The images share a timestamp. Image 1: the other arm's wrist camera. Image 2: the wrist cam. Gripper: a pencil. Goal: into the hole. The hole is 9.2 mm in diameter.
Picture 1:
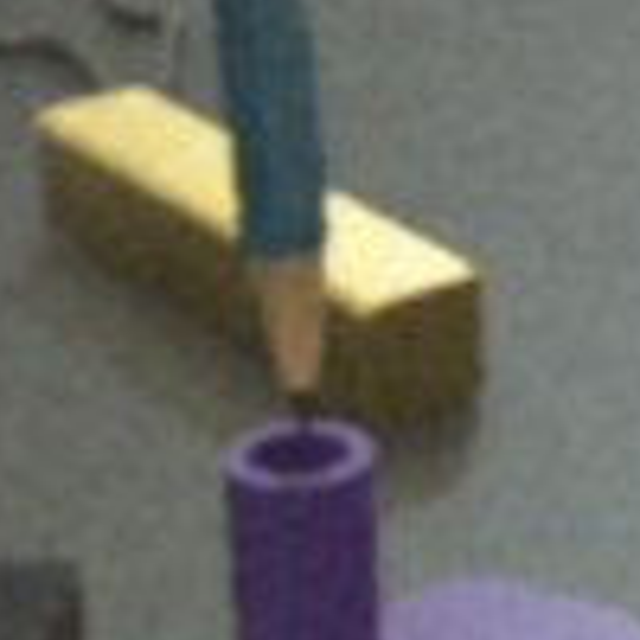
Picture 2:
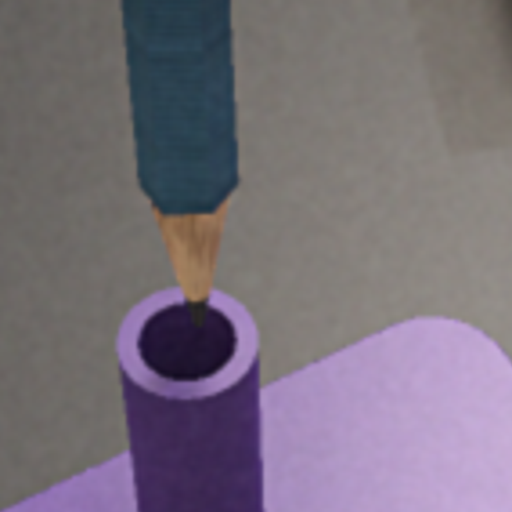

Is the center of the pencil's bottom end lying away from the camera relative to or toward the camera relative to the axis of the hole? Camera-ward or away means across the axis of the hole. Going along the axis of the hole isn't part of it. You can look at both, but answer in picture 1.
away

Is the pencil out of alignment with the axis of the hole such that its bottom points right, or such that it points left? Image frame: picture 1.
right

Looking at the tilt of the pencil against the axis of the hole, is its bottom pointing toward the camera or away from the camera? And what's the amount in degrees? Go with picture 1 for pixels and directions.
5° toward

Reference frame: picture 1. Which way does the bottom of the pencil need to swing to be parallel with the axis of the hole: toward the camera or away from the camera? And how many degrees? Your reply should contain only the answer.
5° away
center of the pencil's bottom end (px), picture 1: (305, 430)
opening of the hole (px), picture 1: (297, 453)
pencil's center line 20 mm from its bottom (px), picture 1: (282, 212)
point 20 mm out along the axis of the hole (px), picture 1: (285, 241)
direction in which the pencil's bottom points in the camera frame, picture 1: [0.05, 0.95, 0.30]
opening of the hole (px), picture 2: (187, 341)
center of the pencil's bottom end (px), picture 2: (199, 323)
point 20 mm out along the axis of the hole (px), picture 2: (175, 196)
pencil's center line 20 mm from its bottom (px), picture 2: (187, 159)
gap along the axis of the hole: 1.6 mm
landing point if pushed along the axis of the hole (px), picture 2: (199, 334)
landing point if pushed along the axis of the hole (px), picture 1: (306, 446)

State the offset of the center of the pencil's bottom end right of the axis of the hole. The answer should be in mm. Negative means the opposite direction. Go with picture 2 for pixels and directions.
1.2
